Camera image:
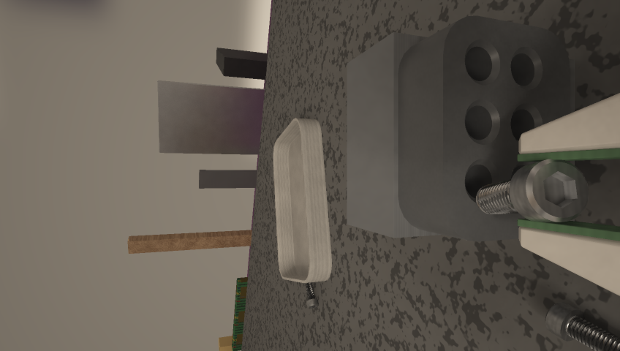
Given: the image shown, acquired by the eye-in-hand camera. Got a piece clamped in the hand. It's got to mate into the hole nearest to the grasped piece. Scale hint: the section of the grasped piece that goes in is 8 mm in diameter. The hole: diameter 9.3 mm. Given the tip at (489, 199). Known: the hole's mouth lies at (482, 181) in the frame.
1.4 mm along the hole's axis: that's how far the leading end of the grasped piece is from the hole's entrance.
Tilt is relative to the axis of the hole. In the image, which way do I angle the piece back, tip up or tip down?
Tip up
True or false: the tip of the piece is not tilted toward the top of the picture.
True
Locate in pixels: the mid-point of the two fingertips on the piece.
(529, 189)
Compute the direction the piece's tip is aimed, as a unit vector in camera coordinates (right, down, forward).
[-0.02, 0.14, 0.99]
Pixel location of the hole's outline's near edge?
(469, 180)
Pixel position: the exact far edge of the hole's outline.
(496, 182)
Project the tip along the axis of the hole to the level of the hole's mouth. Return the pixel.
(485, 199)
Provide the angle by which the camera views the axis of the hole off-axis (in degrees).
45
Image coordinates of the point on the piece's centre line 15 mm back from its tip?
(524, 194)
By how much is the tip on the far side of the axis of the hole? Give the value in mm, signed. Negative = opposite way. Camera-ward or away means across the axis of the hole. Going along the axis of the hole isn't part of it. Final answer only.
1
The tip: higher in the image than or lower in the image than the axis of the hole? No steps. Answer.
lower
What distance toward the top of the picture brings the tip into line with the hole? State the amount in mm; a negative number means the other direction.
5
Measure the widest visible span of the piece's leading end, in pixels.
30
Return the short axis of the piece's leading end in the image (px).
28
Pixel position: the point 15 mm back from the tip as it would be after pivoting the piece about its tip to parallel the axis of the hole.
(543, 203)
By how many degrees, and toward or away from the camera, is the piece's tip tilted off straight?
19 degrees, away from the camera.
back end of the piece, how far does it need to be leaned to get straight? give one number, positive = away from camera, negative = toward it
+19°
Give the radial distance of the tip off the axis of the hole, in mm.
5
